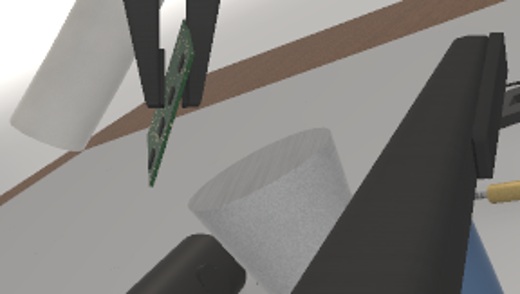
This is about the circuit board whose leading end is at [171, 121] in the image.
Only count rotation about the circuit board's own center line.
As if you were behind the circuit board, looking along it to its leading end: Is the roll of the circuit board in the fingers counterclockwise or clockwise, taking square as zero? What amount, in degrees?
15° counterclockwise
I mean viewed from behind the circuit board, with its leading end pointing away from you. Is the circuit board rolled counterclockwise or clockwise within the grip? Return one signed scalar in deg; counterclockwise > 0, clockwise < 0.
+15
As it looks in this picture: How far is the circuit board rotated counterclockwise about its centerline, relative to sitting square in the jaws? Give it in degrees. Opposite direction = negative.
-15
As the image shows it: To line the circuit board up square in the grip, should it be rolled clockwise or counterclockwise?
counterclockwise
